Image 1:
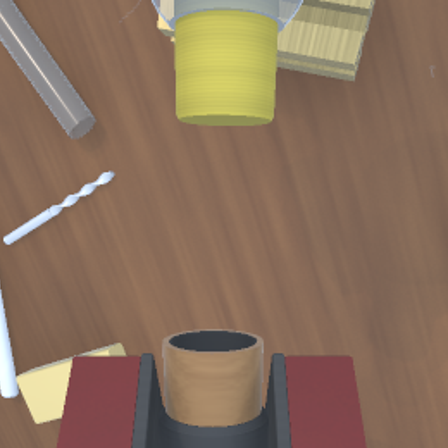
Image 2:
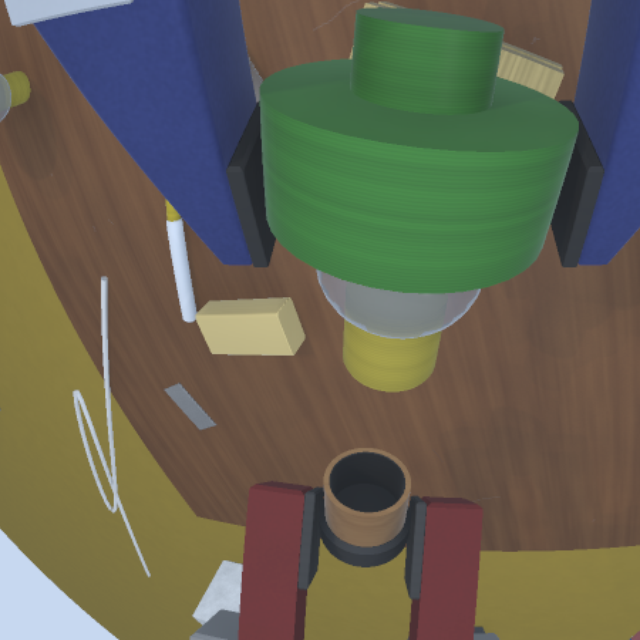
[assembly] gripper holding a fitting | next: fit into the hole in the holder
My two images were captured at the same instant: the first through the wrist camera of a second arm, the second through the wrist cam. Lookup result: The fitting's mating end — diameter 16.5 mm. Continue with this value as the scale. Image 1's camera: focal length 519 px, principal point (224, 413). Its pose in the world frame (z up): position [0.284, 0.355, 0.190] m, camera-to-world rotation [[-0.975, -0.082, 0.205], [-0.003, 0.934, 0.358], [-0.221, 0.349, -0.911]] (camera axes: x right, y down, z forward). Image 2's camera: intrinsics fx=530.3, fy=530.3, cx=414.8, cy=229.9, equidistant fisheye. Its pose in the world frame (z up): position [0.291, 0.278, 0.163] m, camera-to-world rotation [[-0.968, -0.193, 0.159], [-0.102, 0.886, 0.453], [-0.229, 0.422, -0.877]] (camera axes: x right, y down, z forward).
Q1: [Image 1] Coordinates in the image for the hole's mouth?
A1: (213, 340)

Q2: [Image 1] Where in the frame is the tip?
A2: (225, 120)

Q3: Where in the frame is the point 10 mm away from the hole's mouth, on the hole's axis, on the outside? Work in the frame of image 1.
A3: (212, 288)

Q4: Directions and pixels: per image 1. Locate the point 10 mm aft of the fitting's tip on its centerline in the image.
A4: (226, 50)

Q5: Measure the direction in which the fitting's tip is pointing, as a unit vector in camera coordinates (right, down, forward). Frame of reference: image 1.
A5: [-0.02, 0.92, 0.40]

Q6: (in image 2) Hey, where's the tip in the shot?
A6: (388, 359)

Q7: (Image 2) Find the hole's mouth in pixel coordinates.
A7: (367, 480)

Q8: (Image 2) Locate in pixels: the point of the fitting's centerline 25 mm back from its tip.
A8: (403, 239)

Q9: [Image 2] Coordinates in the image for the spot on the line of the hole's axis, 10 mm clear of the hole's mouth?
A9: (369, 454)

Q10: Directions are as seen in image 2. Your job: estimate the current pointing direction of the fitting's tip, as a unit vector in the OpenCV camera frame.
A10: [-0.11, 0.86, 0.49]

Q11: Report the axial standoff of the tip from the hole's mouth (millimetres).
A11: 37.7

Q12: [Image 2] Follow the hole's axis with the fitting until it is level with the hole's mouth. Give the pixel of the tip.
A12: (377, 481)

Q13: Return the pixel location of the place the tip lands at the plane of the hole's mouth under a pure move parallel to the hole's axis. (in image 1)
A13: (224, 340)

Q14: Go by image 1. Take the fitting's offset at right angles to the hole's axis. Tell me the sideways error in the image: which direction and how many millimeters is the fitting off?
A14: Right, 2.3 mm

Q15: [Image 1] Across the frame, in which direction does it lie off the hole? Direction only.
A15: right

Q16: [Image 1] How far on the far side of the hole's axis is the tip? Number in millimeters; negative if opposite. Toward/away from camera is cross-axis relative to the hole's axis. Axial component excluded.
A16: 0.2

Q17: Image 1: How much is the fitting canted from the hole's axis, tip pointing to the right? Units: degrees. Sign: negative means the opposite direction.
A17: -1

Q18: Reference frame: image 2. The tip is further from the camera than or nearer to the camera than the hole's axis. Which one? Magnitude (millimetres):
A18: 0.2 mm further

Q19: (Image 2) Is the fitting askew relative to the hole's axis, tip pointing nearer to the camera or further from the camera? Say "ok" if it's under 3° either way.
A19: ok

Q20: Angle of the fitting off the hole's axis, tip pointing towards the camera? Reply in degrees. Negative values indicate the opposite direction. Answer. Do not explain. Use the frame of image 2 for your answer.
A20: -2
